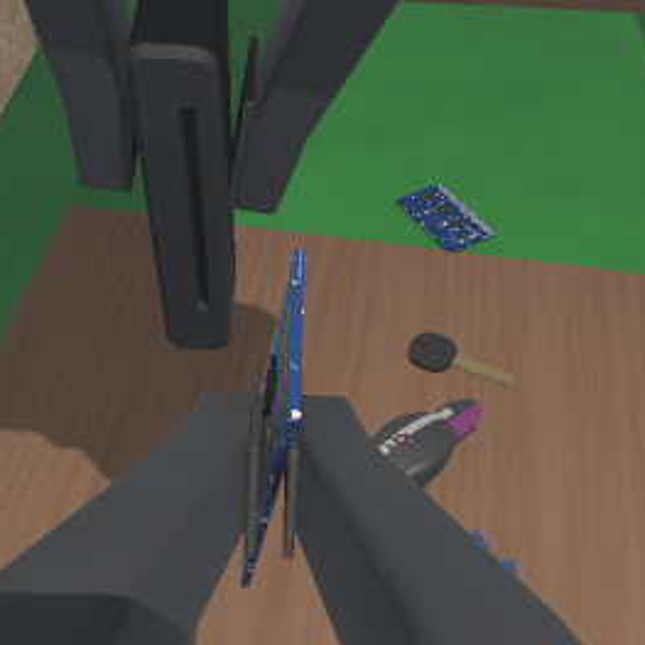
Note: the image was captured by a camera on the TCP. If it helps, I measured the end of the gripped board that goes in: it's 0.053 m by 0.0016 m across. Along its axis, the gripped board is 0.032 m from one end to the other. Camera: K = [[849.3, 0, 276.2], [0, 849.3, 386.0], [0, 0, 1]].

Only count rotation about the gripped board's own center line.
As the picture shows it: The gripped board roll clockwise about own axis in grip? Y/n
Yes

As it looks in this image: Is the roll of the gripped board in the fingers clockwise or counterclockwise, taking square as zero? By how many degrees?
Clockwise, 7°

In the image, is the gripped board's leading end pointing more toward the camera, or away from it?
Away

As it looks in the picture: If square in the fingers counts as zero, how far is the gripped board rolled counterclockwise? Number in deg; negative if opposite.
-7
